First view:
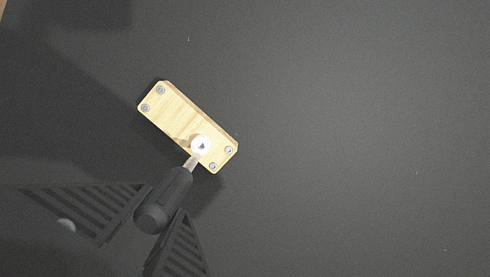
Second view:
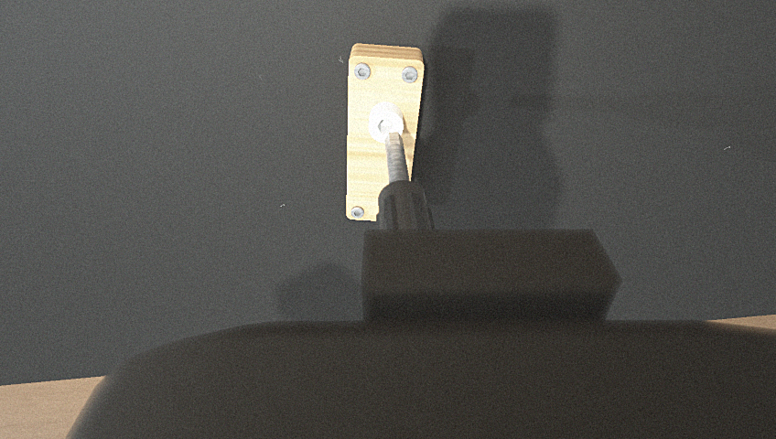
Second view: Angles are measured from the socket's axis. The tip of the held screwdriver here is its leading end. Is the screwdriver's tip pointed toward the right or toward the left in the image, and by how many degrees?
Toward the left, 4°

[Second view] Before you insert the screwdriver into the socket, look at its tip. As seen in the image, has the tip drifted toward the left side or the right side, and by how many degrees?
The left side, 4 degrees

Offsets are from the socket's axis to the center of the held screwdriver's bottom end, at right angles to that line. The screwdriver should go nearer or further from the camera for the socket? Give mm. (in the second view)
Further, 2.0 mm.

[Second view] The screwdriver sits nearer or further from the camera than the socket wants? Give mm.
Nearer, 2.0 mm.

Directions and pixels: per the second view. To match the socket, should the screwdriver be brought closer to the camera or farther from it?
Farther

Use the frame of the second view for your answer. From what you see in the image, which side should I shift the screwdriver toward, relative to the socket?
The left

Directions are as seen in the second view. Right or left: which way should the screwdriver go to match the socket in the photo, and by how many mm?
Left, 2.9 mm

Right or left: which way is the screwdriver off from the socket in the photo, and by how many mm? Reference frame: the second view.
Right, 2.9 mm

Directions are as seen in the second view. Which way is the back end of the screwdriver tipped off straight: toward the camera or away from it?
The back end is tipped away from the camera.

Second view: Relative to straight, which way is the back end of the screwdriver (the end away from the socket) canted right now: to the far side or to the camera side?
Far side
